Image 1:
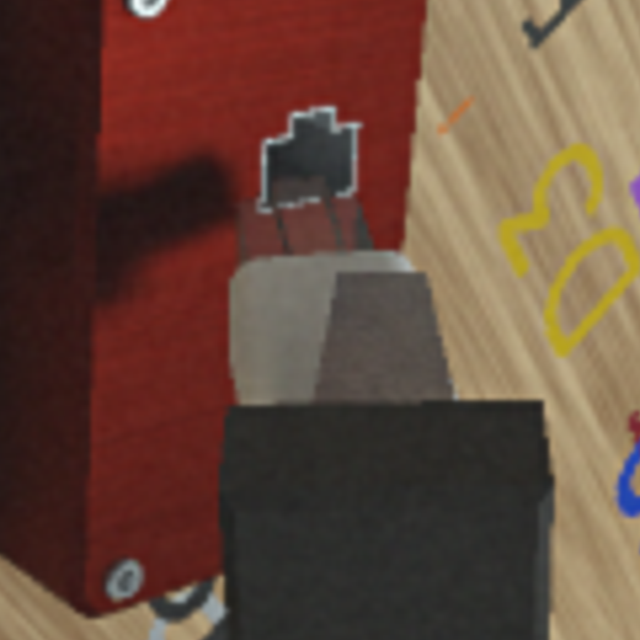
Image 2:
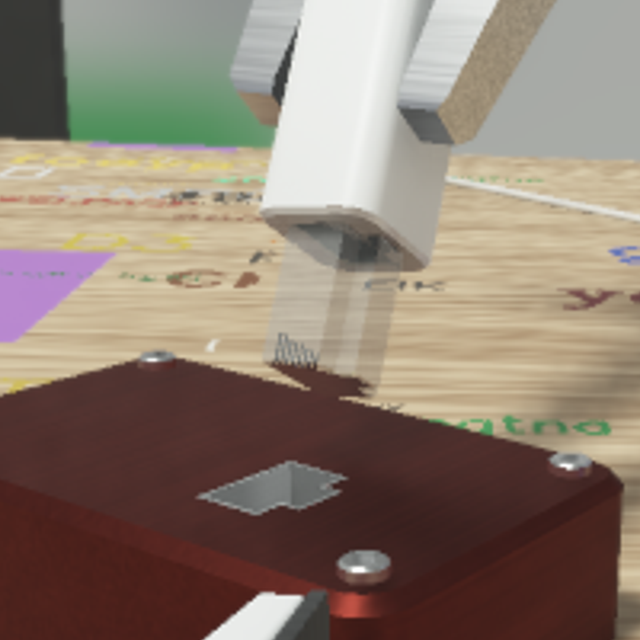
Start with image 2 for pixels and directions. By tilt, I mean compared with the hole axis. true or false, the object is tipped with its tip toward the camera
true
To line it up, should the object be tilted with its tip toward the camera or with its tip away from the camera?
Tilt it 31° with its tip away from the camera.
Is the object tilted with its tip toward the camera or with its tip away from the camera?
It's tilted 31° with its tip toward the camera.
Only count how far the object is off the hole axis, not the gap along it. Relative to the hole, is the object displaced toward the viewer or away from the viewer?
Away from the viewer
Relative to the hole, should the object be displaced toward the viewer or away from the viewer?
Toward the viewer
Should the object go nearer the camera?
Yes
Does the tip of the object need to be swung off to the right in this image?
Yes.
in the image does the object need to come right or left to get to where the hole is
left
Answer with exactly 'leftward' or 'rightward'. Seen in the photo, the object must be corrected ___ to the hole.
leftward
